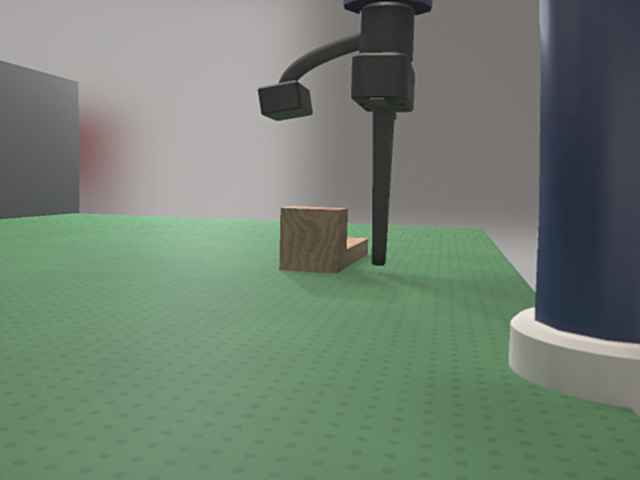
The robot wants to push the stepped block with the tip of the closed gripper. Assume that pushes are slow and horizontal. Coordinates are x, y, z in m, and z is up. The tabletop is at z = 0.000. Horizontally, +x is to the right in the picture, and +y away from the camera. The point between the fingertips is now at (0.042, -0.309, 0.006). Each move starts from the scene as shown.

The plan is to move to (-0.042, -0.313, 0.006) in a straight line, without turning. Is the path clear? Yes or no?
No

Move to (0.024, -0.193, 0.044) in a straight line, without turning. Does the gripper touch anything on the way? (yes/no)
no

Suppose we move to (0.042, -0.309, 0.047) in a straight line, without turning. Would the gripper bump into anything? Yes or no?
No

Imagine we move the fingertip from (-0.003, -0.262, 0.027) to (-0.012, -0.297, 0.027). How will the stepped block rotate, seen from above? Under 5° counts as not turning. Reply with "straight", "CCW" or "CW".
straight

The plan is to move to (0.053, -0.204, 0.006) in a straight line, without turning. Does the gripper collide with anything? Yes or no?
No

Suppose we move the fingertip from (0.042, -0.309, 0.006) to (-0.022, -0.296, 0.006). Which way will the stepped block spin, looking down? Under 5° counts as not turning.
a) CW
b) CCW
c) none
a

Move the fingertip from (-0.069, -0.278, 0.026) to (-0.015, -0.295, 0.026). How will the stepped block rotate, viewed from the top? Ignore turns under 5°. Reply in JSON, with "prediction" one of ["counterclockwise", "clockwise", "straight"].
{"prediction": "counterclockwise"}

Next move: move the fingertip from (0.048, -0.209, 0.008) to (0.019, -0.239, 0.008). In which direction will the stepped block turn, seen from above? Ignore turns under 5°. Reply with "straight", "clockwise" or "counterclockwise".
counterclockwise

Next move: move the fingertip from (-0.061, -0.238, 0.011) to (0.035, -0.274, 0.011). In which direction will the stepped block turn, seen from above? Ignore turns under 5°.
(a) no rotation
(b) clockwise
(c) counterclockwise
b

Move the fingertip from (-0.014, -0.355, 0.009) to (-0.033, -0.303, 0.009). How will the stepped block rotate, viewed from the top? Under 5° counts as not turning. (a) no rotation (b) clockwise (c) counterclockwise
b

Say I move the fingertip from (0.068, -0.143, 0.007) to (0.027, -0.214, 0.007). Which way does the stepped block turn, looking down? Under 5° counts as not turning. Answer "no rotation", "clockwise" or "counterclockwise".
counterclockwise

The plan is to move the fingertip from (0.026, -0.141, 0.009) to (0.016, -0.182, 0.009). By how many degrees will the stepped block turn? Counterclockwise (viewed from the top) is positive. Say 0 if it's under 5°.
0
